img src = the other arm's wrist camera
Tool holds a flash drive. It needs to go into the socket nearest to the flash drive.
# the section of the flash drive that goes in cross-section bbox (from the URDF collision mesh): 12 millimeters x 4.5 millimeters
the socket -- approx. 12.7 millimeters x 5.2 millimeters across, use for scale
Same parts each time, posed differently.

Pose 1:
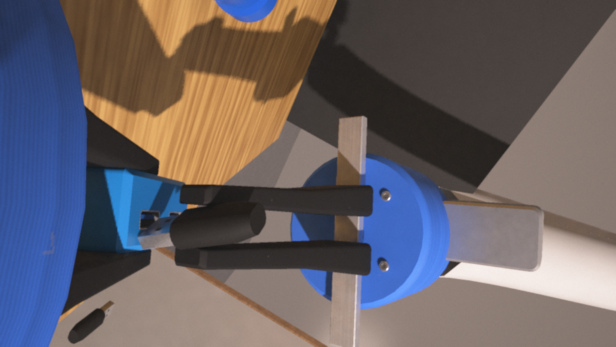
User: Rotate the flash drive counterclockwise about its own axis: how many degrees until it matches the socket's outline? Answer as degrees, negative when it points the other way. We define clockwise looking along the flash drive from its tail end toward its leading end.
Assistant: -29
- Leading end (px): (150, 233)
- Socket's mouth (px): (149, 219)
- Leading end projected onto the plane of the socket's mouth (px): (146, 233)
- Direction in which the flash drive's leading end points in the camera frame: [-0.94, 0.16, 0.31]

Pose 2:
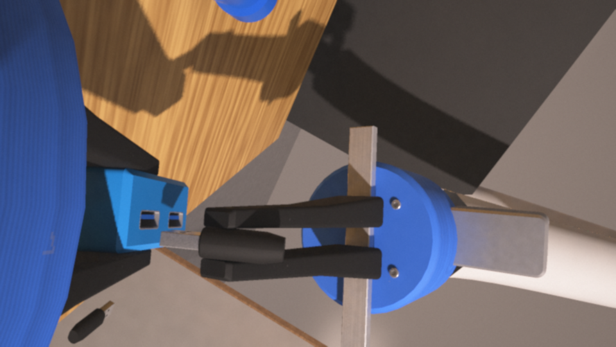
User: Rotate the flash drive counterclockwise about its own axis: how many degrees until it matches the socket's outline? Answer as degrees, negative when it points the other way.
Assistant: -1
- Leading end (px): (166, 237)
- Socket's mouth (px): (149, 219)
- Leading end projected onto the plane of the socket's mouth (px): (148, 236)
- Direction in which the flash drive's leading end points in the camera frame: [-0.99, -0.10, 0.00]

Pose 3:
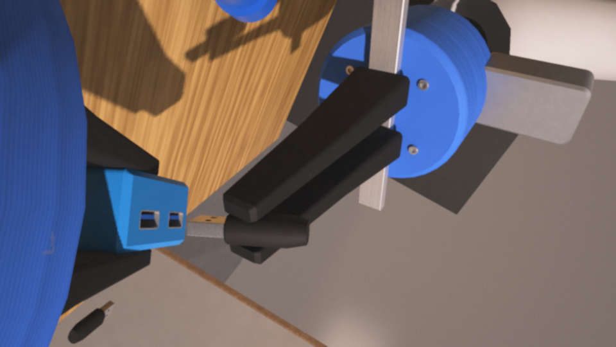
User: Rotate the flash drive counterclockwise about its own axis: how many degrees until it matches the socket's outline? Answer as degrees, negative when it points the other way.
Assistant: -10
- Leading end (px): (193, 224)
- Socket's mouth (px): (149, 219)
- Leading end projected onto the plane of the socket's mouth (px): (154, 222)
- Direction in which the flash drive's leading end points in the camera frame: [-0.99, -0.05, 0.09]

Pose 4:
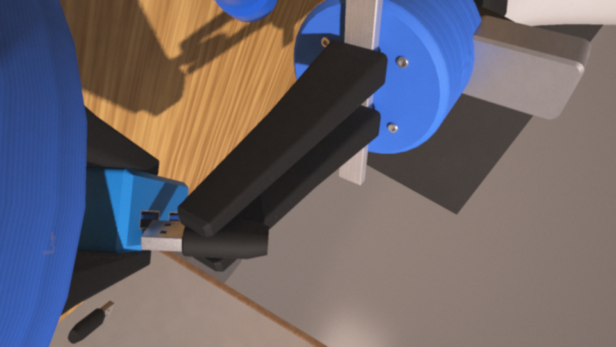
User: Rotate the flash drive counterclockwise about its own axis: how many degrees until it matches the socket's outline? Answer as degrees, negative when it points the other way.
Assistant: -24
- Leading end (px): (146, 234)
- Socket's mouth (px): (149, 219)
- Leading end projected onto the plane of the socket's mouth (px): (143, 234)
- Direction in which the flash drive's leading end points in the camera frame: [-0.99, -0.07, -0.09]
